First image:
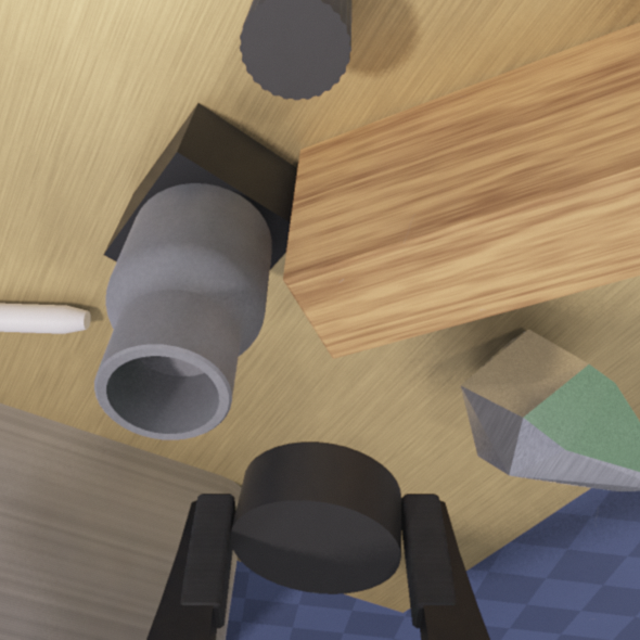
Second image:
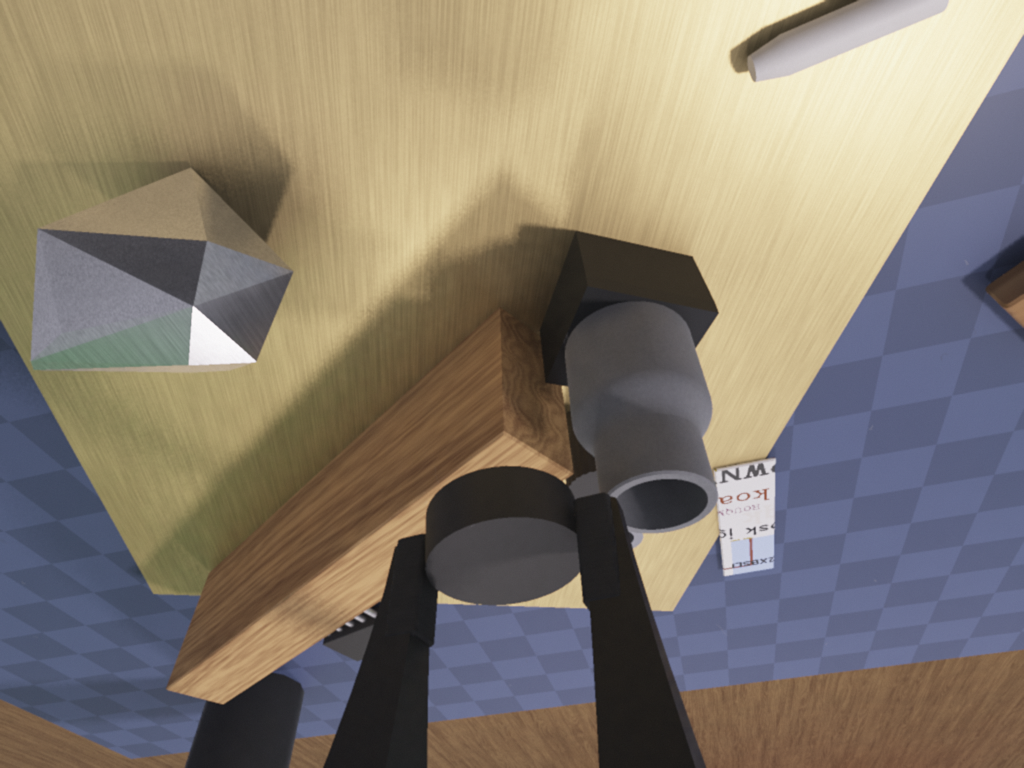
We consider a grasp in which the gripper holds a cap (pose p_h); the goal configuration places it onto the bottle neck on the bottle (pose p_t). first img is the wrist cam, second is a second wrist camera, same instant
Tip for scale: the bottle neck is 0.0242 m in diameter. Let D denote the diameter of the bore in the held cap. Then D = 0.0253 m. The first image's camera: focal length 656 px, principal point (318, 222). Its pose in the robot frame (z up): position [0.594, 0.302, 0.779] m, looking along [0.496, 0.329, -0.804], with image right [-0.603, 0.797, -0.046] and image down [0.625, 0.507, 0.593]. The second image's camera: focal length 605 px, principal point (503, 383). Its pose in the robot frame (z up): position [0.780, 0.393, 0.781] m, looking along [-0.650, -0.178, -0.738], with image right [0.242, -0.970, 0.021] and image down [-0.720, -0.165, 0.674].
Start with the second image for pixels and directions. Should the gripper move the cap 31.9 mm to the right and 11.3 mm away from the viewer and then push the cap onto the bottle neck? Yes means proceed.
No. Swing the cap's tail end 6° to the left and 3° away from the viewer, pivoting on its leading end. Then make that move, and push it straight on.
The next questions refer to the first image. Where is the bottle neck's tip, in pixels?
(163, 396)
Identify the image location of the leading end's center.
(321, 490)
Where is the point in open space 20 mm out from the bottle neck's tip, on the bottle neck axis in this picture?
(136, 498)
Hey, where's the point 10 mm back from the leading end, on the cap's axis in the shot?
(315, 543)
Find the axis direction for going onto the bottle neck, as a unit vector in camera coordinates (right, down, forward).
[0.00, -0.54, 0.84]
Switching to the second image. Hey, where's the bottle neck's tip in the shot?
(659, 505)
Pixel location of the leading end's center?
(501, 513)
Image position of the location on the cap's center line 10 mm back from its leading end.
(506, 558)
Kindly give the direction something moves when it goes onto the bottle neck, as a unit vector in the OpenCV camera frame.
[0.00, -0.73, 0.69]
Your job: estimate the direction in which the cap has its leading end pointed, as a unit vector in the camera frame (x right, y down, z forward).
[-0.09, -0.67, 0.74]
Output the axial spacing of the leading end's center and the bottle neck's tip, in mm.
5.6 mm
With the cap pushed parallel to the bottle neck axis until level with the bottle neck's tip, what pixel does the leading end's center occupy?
(501, 489)
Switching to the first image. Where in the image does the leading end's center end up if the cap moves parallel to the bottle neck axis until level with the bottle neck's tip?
(321, 464)
